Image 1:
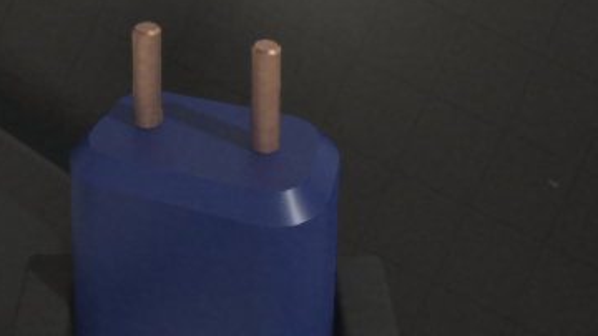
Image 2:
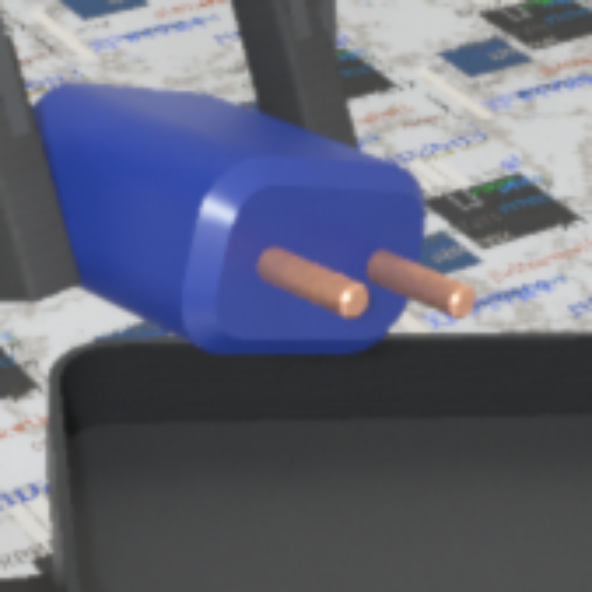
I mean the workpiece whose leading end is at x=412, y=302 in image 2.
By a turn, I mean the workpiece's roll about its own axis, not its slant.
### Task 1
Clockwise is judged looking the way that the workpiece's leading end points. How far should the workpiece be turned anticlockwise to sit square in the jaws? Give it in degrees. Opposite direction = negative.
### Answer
-20

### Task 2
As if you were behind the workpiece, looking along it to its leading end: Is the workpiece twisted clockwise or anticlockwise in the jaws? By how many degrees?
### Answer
anticlockwise, 20°

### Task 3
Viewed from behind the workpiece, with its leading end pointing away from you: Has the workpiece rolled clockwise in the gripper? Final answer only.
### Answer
no
